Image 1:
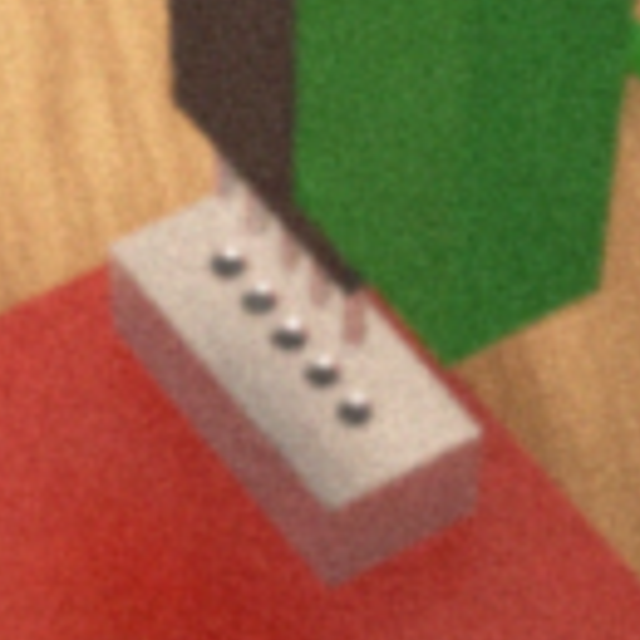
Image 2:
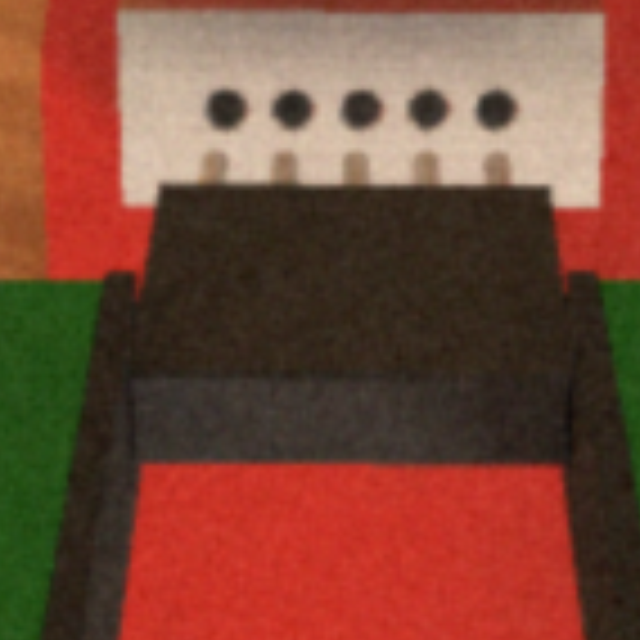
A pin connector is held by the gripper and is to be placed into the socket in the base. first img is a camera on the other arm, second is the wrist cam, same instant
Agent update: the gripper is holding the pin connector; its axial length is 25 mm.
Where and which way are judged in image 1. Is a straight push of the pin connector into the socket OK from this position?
Yes. It's lined up and straight, so push it straight in.
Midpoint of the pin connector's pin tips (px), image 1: [289, 264]
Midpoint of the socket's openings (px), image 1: [290, 337]
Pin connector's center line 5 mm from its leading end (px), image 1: [288, 206]
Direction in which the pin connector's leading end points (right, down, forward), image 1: [-0.01, 0.58, 0.81]
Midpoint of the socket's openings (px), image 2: [361, 110]
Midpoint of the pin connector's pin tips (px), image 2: [356, 162]
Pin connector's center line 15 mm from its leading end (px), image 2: [352, 307]
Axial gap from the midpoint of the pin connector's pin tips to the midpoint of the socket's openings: 6.4 mm
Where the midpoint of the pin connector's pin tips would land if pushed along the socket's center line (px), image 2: [356, 110]
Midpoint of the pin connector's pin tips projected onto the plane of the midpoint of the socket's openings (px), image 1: [288, 334]
